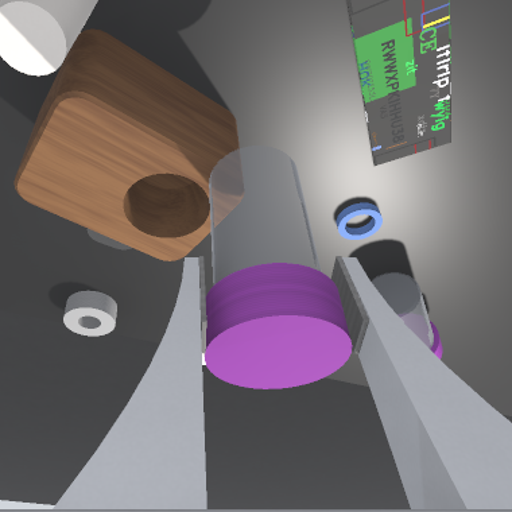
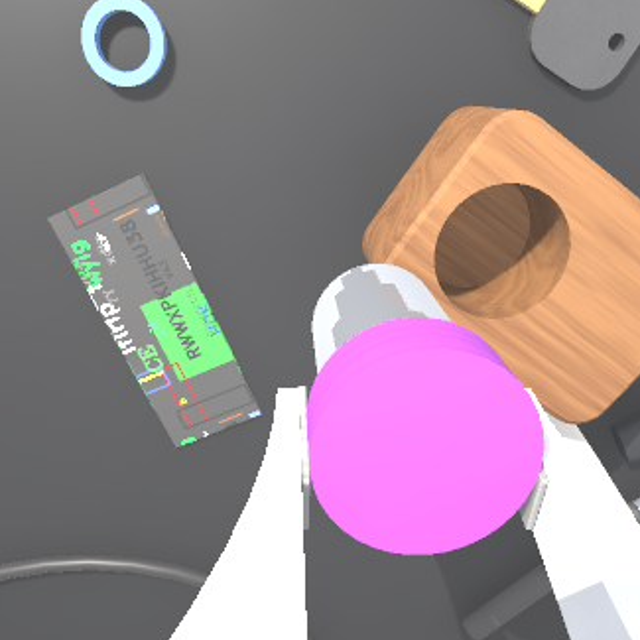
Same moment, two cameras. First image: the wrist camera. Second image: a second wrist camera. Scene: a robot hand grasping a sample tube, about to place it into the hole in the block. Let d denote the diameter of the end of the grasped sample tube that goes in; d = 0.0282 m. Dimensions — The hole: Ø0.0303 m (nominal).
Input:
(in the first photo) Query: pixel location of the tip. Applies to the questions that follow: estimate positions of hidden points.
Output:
[253, 180]
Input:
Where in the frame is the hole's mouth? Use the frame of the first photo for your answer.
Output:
[166, 208]
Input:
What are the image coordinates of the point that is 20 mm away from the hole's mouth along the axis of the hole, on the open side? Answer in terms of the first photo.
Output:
[164, 250]
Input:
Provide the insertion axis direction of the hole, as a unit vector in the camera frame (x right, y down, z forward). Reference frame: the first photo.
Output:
[0.00, -0.77, 0.64]
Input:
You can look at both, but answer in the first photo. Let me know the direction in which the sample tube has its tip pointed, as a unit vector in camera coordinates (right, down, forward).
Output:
[0.00, -0.77, 0.64]
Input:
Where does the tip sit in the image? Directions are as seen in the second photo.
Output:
[374, 324]
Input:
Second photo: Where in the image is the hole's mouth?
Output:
[502, 253]
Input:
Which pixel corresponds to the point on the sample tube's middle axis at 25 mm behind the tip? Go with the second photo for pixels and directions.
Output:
[389, 363]
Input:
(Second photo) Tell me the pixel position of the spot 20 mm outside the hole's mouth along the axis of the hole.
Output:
[530, 275]
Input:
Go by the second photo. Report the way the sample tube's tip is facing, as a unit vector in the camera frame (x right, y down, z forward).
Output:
[0.00, -0.41, 0.91]
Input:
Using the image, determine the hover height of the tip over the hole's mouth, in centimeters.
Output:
0.39 cm
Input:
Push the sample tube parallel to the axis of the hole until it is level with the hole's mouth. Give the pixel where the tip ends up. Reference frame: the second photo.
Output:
[372, 319]
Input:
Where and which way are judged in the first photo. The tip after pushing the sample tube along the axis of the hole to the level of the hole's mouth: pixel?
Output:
[252, 173]
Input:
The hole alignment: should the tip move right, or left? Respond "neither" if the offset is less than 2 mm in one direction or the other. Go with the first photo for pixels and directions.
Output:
left
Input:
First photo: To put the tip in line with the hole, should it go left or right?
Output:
left
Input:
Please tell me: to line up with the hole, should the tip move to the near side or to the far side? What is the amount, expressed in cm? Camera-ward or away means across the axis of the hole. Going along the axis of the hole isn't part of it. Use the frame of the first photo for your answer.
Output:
far side, 1.35 cm
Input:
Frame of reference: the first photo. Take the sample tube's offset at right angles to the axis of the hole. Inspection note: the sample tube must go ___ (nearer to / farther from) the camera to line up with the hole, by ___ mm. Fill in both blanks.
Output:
Farther from, 13.5 mm
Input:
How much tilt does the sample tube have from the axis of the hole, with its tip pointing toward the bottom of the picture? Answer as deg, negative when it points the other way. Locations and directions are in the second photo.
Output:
0
